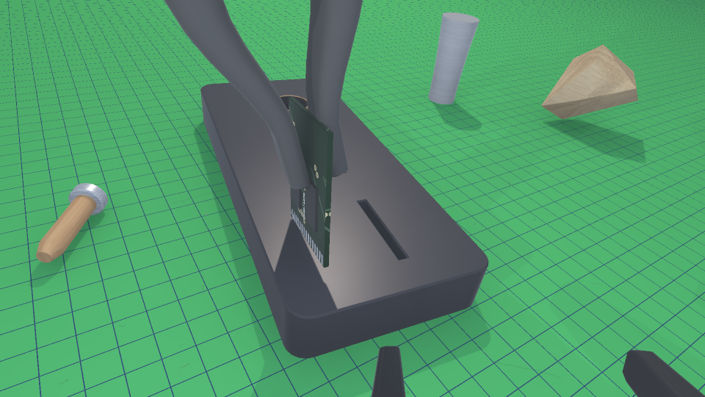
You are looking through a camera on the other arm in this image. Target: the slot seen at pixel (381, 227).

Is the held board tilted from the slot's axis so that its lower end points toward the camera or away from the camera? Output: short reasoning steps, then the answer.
If it were straight, the held board would be seen about 48° from end-on
It's seen about 55° from end-on
Its back end leans 55 - 48 = 7° away from the camera, so its lower end points toward the camera
So: toward
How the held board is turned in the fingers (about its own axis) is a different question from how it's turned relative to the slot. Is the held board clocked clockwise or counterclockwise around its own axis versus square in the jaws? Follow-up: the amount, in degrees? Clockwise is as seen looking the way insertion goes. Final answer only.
counterclockwise, 4°
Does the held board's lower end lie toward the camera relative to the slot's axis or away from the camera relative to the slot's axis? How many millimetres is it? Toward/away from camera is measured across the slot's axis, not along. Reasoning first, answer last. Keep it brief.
Lower end at (308,239), slot at (381,227)
Gap along the axis ≈ 2.9 mm
Pushed straight in, it lands at (307,246)
Its miss has a component of 28.2 px toward the camera
Scale that way ≈ 1.89 px/mm
Offset = 28.2 / 1.89 = 14.9 mm
So: toward, 14.9 mm
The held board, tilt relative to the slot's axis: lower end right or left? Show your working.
Lower end at (308,239)
30 mm back along its center line: (308,156)
If it were straight, that would be at (313,162)
The difference has a component of 6.4 px left
At about 3.41 px/mm, that's 6.4 / 3.41 = 1.9 mm
Its back end leans asin(1.9 / 30) = 4° that way, so its lower end points right
So: right
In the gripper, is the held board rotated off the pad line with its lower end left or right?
left
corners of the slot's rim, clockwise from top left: (357,201), (365,200), (407,257), (399,259)
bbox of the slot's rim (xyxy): [357, 200, 407, 259]
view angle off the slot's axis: 51°
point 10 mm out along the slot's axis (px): (385,205)
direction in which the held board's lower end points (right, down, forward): [-0.05, 0.87, 0.49]
